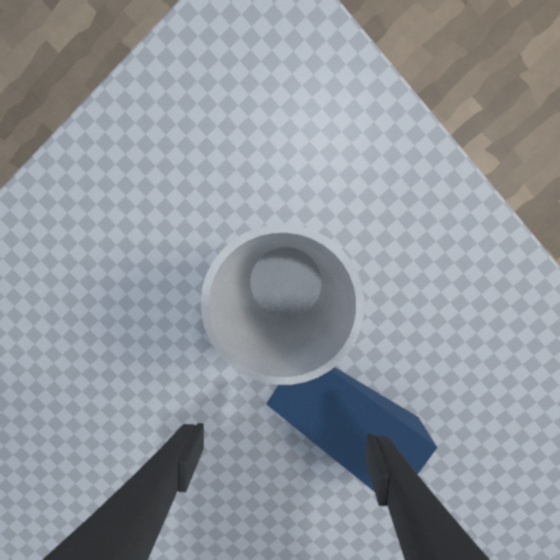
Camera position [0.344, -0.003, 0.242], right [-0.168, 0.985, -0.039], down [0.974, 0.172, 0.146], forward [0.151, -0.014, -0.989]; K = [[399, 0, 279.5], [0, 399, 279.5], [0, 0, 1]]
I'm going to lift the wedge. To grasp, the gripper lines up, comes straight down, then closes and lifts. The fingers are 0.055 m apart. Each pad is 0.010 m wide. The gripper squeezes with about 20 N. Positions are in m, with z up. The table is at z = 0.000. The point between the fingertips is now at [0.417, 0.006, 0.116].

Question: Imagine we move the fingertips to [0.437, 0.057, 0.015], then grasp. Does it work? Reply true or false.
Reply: false
